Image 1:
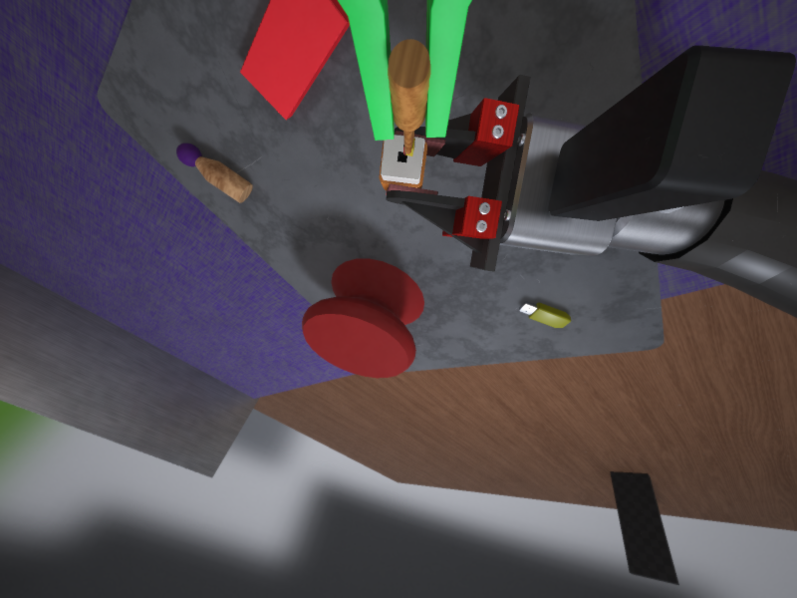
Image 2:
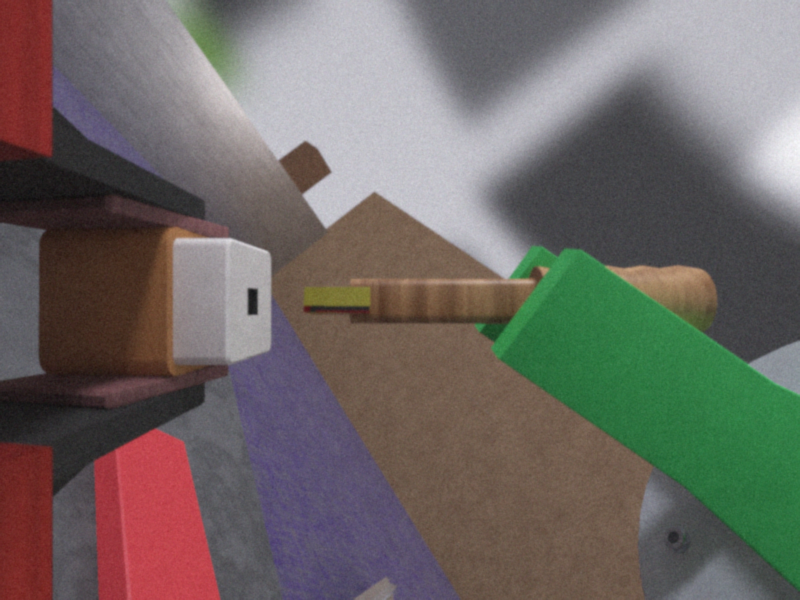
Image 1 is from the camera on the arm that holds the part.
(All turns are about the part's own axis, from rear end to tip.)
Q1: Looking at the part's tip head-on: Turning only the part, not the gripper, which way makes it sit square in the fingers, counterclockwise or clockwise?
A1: clockwise
